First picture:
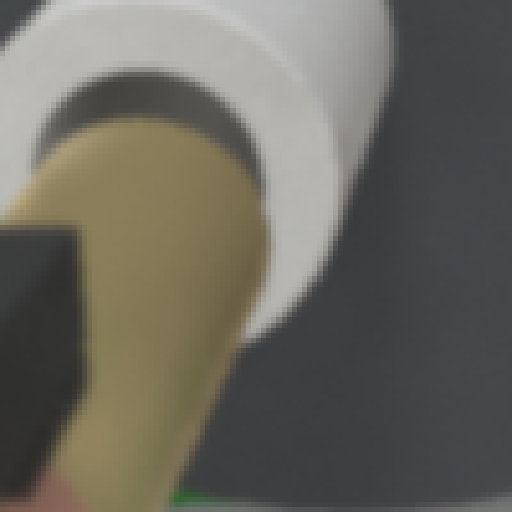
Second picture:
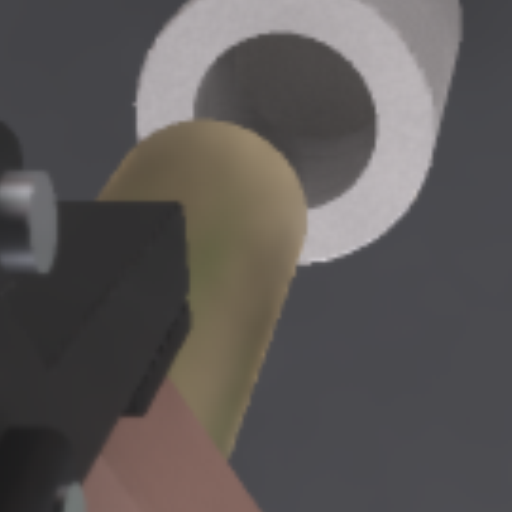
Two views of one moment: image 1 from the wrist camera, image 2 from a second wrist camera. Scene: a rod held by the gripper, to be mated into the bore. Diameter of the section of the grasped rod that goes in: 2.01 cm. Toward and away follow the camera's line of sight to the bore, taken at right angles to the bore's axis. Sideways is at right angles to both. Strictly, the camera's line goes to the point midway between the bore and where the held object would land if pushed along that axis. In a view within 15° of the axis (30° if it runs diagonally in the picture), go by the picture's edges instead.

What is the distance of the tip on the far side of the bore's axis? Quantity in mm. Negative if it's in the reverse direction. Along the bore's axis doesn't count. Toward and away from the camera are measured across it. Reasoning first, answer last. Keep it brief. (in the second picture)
The second picture: tip at (211, 209), bore at (285, 123)
The first picture: tip at (151, 234), bore at (148, 183)
Let g be the gap along the axis, d the offset away from the second picture's camera, and s the offset to the right in the second picture
s ≈ -2.5 mm
In the second picture it looks 11.4 mm out along the axis: 0.29 g + 0.96 d + 0.02 s = 11.4
In the first picture it looks 3.4 mm out along the axis: 0.33 g - 0.94 d + 0.05 s = 3.4
Solving: g = 24.0 mm, d = 4.7 mm
=> 4.7
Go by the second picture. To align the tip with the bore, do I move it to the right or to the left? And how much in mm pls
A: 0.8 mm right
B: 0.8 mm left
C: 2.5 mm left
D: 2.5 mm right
D
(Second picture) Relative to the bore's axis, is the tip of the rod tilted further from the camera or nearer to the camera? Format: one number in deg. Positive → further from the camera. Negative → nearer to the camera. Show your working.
If it were straight, the rod would be seen about 20° from end-on
It's seen about 20° from end-on
Its tail end leans 20 - 20 = 0°
=> 0
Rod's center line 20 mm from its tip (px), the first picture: (99, 316)
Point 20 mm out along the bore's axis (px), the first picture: (106, 252)
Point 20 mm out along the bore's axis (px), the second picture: (259, 173)
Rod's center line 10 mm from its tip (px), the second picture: (195, 239)
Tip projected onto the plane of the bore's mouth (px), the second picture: (246, 146)
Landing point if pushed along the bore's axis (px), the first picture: (197, 154)
